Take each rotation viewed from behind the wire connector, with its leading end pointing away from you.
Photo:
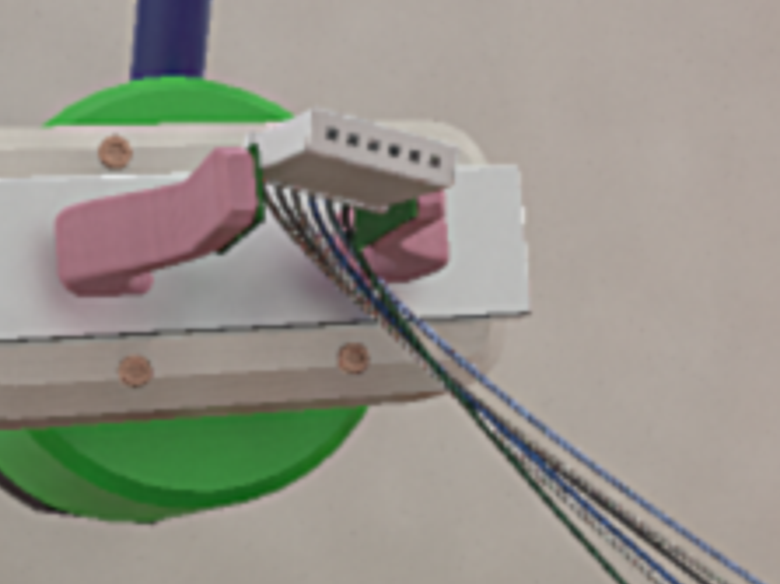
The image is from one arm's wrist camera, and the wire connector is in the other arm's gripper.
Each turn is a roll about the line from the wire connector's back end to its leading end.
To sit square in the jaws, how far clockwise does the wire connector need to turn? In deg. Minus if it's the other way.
15
